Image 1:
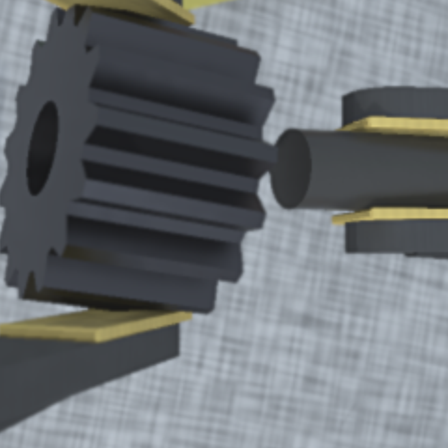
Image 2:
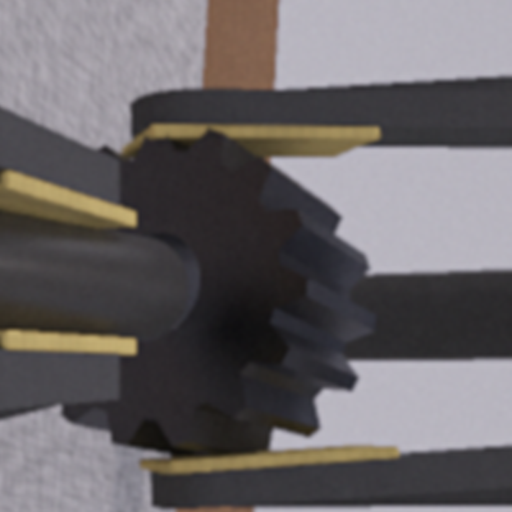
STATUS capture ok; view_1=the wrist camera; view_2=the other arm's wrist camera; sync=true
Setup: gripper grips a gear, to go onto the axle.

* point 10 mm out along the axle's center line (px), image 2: (188, 295)
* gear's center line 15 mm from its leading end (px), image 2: (217, 311)
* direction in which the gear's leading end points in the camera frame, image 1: [0.90, 0.15, 0.41]
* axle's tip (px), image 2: (141, 289)
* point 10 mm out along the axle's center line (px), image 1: (211, 165)
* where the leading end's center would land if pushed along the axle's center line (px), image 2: (105, 277)
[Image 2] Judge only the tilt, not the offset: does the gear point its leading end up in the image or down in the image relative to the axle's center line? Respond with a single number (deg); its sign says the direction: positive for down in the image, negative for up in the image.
-8
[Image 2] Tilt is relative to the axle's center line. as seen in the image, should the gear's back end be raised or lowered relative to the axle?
it should be raised.
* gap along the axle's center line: 9 mm
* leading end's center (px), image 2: (152, 283)
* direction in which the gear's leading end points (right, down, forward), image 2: [-0.49, -0.14, -0.86]
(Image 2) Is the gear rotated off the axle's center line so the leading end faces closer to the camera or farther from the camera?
farther
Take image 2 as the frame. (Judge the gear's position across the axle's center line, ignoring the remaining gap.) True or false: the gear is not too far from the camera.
False
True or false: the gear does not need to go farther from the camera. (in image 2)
True
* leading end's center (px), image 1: (202, 180)
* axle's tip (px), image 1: (289, 168)
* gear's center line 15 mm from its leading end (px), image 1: (79, 155)
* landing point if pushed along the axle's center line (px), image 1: (273, 182)
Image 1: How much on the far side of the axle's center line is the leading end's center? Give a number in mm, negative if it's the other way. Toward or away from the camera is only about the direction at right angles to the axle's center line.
3
